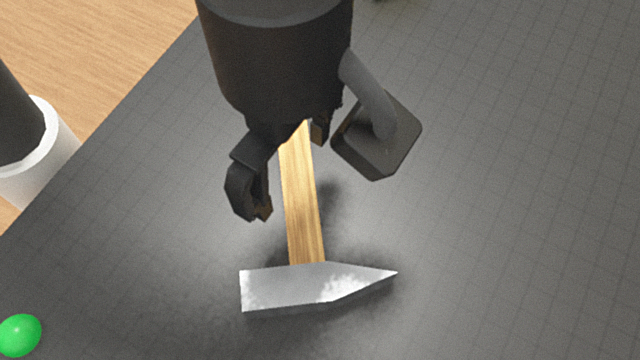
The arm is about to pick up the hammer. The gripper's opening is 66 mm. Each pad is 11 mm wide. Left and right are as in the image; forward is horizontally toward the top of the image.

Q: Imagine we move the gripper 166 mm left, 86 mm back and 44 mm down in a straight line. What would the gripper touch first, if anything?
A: Nothing
